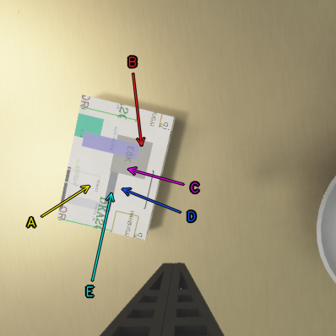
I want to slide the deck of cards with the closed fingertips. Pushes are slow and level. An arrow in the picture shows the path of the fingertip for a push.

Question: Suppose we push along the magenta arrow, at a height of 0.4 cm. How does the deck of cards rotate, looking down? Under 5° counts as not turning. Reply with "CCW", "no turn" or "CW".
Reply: no turn
